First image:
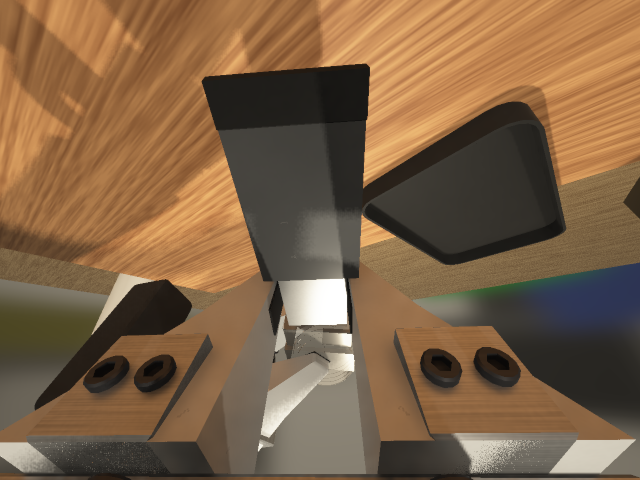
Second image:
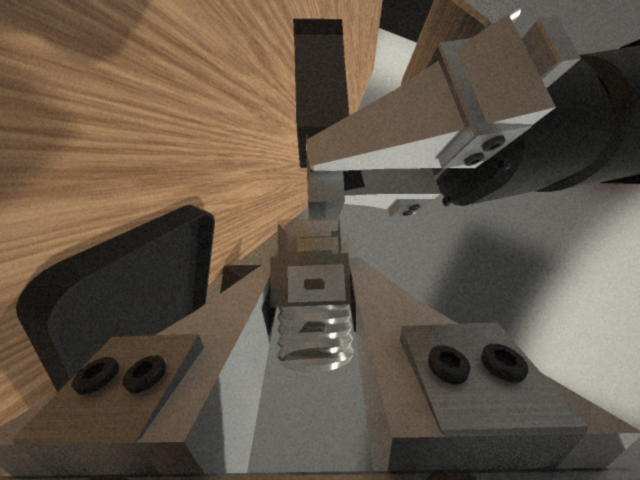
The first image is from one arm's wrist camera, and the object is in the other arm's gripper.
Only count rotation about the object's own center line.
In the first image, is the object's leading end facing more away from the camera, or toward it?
Toward
